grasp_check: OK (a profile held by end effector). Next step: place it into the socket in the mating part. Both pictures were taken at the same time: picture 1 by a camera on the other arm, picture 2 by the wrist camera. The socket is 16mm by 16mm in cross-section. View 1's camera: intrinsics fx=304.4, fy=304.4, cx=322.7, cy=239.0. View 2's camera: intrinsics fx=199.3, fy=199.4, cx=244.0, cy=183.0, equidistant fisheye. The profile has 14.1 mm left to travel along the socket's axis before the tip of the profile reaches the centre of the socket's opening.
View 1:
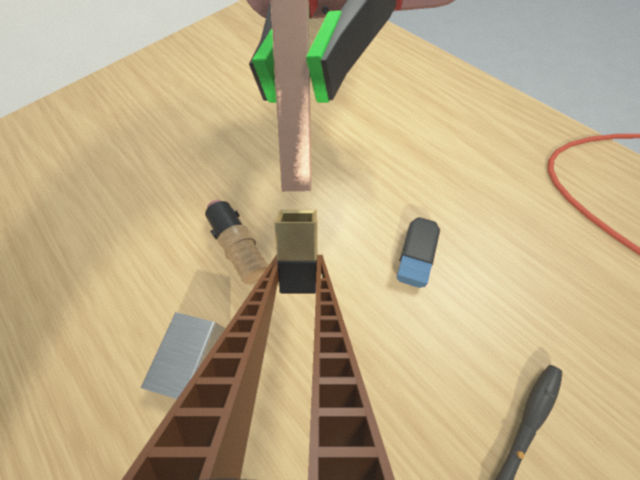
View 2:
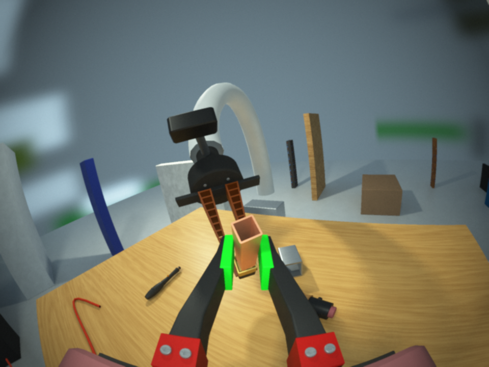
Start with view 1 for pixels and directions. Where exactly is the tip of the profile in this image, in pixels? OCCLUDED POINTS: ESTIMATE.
(296, 187)

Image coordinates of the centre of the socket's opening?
(296, 215)

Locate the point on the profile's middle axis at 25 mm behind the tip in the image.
(294, 136)

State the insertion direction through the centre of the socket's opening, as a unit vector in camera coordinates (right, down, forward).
[0.00, 0.91, 0.40]

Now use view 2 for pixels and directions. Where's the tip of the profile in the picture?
(245, 261)

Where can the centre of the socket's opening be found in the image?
(244, 261)

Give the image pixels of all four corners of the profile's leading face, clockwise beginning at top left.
(235, 258), (249, 252), (255, 265), (241, 271)

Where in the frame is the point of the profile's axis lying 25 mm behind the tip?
(245, 255)

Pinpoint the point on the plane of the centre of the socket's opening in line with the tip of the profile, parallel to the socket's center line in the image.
(245, 264)

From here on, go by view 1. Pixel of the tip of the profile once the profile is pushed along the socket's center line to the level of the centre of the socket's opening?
(297, 213)

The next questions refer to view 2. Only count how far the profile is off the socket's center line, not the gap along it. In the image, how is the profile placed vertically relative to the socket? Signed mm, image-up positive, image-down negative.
-3.2 mm

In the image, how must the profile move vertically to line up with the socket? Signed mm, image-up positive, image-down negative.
+3.2 mm

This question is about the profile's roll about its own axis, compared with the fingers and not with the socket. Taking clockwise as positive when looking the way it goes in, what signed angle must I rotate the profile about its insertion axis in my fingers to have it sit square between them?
24°

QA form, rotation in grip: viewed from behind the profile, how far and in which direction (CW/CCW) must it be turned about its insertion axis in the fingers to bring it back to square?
24° CW

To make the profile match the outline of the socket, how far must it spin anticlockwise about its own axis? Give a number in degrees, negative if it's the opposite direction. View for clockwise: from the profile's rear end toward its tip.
-6

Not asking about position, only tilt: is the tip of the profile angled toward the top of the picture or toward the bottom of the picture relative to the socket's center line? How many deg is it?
0°
